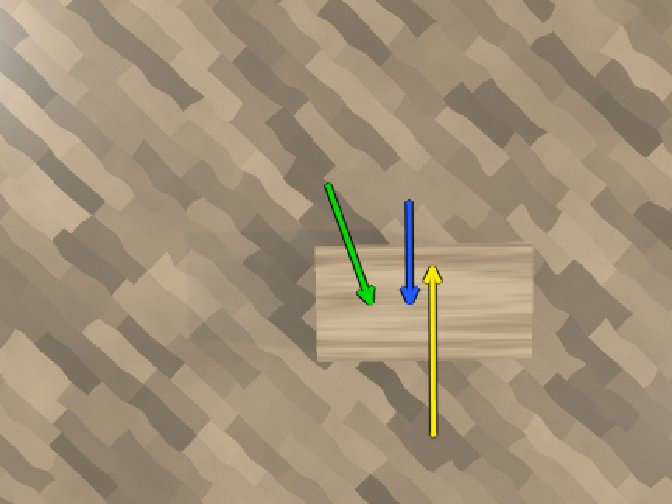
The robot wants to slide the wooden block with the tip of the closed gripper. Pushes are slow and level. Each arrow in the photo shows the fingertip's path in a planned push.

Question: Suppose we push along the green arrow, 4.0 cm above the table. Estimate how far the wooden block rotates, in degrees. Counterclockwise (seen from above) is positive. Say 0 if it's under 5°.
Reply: 24
